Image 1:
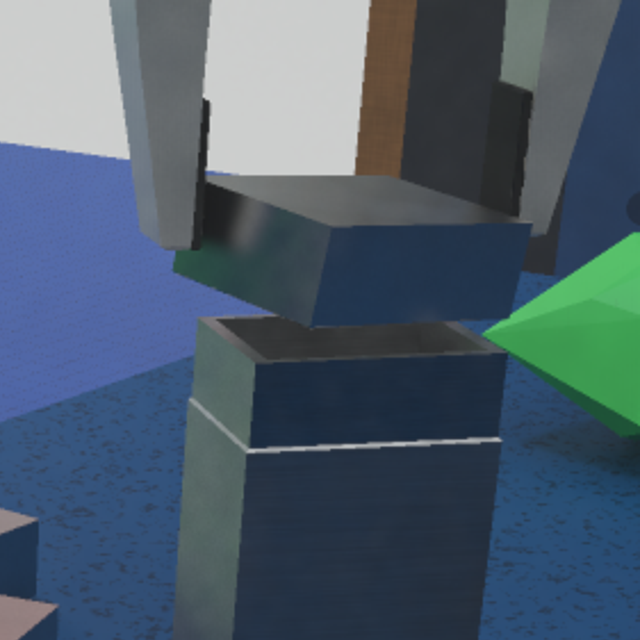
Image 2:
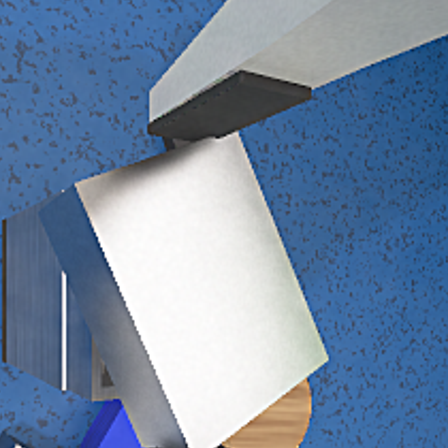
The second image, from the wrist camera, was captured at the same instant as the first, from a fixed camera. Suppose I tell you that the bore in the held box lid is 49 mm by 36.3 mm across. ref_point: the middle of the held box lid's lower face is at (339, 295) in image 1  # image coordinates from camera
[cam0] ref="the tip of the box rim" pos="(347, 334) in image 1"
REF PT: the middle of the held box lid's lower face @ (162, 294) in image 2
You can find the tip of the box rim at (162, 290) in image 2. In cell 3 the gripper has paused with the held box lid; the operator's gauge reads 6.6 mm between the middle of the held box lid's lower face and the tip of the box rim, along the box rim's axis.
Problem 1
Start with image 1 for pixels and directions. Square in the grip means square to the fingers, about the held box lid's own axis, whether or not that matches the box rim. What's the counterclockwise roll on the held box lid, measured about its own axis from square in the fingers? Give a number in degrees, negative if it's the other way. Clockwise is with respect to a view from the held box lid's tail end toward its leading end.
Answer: +23

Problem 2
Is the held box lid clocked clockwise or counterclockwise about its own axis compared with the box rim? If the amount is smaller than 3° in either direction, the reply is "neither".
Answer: counterclockwise

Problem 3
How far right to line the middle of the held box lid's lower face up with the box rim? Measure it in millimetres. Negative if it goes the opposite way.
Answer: +2.2

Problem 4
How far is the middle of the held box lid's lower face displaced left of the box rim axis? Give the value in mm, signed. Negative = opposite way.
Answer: +2.2

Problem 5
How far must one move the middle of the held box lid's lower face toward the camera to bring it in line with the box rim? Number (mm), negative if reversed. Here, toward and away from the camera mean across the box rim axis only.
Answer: +3.4

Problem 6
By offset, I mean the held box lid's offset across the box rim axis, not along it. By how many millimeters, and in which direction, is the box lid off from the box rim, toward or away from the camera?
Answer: 3.4 mm away from the camera

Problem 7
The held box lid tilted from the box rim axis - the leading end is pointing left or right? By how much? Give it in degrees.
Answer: left, 7°

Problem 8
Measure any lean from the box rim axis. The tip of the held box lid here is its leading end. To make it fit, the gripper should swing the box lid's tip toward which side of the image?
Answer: Right
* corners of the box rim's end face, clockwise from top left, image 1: (197, 317), (432, 307), (508, 352), (255, 363)
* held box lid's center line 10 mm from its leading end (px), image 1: (350, 245)
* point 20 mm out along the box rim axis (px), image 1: (357, 230)
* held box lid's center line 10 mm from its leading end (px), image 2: (189, 288)
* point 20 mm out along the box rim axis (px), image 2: (214, 290)
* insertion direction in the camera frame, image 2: [-0.45, 0.00, 0.89]
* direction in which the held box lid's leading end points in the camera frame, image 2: [-0.48, 0.12, 0.87]
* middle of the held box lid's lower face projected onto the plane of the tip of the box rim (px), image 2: (147, 294)
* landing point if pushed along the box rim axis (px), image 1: (336, 329)

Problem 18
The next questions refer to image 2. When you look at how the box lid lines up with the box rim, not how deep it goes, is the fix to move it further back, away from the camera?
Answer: Yes

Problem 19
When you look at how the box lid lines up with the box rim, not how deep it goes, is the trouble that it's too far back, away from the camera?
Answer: No
